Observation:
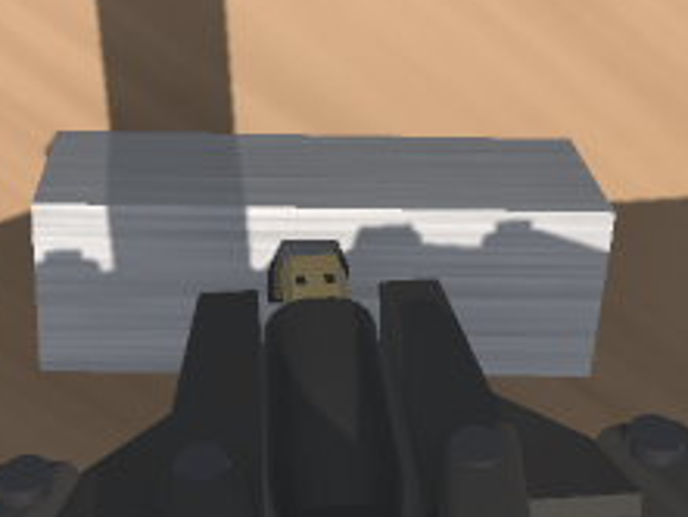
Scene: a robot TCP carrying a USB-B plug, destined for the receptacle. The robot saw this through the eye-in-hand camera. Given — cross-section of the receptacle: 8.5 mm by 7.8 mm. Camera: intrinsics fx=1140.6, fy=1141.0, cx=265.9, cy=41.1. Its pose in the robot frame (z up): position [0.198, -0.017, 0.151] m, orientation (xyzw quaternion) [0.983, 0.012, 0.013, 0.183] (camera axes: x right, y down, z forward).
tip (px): (313, 279)
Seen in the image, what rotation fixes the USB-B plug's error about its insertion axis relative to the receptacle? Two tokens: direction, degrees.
clockwise 5.2
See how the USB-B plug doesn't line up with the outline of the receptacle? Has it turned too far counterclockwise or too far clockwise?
counterclockwise
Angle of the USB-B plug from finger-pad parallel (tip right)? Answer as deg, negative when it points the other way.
0.0
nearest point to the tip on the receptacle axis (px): (308, 272)
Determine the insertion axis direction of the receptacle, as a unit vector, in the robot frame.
[0.00, 0.00, -1.00]
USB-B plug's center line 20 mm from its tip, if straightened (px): (324, 381)
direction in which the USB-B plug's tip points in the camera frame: [-0.02, -0.36, 0.93]
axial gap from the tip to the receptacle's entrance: 0 mm
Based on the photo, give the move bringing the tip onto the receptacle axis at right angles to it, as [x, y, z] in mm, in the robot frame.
[-0.7, 1.0, 0.0]
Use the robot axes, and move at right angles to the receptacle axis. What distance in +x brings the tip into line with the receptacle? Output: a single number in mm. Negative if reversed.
-1
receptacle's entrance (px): (308, 272)
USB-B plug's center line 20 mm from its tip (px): (324, 381)
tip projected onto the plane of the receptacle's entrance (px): (313, 278)
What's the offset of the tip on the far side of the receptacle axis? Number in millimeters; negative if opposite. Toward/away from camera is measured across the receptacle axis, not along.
+1
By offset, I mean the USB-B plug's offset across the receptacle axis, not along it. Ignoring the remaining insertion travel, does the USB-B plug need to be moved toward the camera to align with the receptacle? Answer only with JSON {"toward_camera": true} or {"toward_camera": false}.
{"toward_camera": true}
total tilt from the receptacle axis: 0.0°
